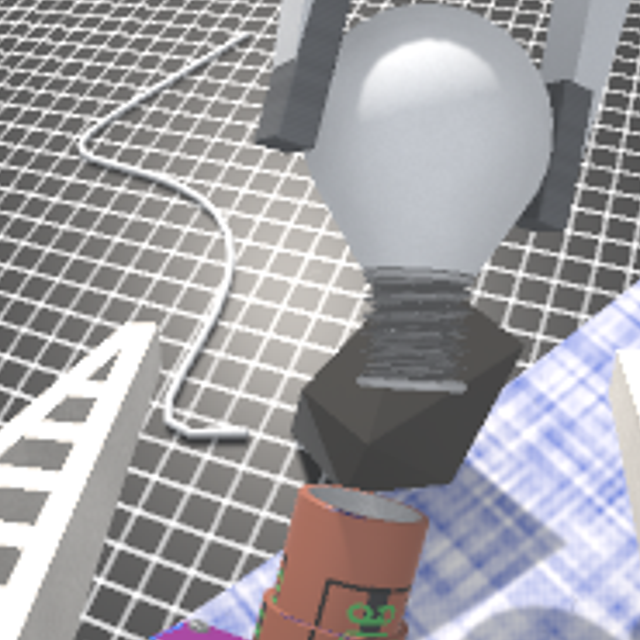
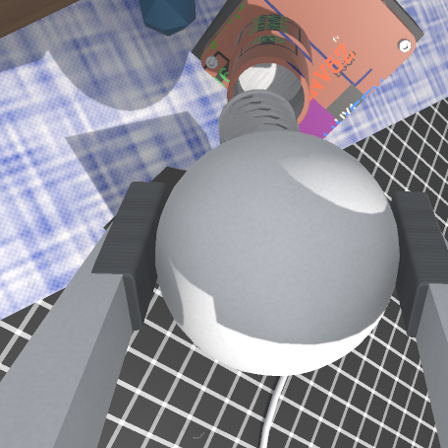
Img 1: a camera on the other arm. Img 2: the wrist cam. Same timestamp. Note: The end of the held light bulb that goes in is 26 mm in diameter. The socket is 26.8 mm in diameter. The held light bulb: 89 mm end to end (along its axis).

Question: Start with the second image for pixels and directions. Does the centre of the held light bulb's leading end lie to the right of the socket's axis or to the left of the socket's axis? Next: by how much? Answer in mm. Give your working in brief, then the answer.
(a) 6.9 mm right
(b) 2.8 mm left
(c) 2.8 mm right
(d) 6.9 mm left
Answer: Leading end at [257, 123], socket at [268, 98]
Gap along the axis ≈ 28.6 mm
Pushed straight in, it lands at [261, 90]
Its miss has a component of 7.6 px to the left
Scale that way ≈ 2.71 px/mm
Offset = 7.6 / 2.71 = 2.8 mm
Final answer: b
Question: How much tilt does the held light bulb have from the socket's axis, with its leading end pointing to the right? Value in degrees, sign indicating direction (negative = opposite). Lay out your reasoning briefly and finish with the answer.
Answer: Leading end at [257, 123]
50 mm back along its center line: [274, 225]
If it were straight, that would be at [247, 206]
The difference has a component of 28.9 px to the right
At about 3.94 px/mm, that's 28.9 / 3.94 = 7.3 mm
Its rear end leans asin(7.3 / 50) = 8° that way, so its leading end points to the left
Final answer: -8
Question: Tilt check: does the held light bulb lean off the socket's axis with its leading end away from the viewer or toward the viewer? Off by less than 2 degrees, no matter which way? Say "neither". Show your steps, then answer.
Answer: If it were straight, the held light bulb would be seen about 24° from end-on
It's seen about 31° from end-on
Its rear end leans 31 - 24 = 7° away from the viewer, so its leading end points toward the viewer
Final answer: Toward
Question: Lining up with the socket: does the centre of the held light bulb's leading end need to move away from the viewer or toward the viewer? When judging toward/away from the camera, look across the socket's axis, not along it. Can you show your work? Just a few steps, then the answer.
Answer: The second image: leading end at [257, 123], socket at [268, 98]
The first image: leading end at [411, 388], socket at [364, 503]
Let g be the gap along the axis, d the offset away from the second image's camera, and s the offset to the right in the second image
s ≈ -2.8 mm
In the second image it looks 8.1 mm out along the axis: 0.37 g + 0.93 d + 0.02 s = 8.1
In the first image it looks 27.8 mm out along the axis: 0.98 g + 0.18 d - 0.07 s = 27.8
Solving: g = 28.7 mm, d = -2.6 mm
Final answer: Away
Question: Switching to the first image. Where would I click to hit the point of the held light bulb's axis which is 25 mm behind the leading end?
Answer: [418, 278]
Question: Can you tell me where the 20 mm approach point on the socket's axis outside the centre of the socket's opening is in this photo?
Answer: [386, 420]
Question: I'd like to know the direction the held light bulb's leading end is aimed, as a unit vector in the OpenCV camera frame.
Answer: [-0.07, 0.99, -0.10]
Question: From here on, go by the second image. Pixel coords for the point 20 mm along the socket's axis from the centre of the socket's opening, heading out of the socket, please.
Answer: [266, 120]
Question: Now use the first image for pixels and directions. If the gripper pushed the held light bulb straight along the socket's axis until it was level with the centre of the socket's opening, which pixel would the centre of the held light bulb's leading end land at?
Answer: [380, 508]
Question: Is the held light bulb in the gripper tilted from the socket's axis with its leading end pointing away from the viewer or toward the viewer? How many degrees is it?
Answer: 2 degrees toward
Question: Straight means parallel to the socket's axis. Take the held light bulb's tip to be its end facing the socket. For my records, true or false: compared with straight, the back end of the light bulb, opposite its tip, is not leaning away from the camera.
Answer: False
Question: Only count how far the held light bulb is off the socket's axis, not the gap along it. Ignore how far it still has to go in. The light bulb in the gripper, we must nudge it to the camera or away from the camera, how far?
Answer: Away from the camera, 1.4 mm.
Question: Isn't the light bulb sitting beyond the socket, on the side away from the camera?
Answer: No
